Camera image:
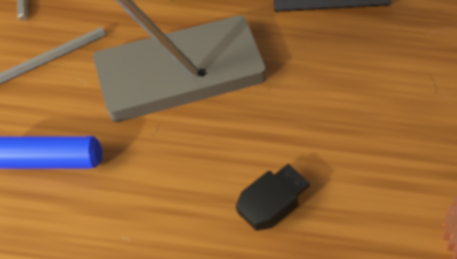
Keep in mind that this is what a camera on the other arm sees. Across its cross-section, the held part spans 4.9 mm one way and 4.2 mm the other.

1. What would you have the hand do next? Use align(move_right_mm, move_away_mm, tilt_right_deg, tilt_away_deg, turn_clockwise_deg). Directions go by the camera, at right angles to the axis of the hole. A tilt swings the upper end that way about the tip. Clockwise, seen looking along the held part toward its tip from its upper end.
align(3.5, 0.4, 22, 0, -12)
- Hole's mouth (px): (201, 72)
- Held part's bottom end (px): (193, 71)
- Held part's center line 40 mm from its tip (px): (142, 19)
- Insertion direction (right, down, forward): [-0.02, 0.47, 0.88]
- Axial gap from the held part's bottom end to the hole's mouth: 1.9 mm
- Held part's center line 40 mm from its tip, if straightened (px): (176, 7)
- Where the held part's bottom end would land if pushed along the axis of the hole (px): (194, 74)
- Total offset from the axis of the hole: 3.5 mm
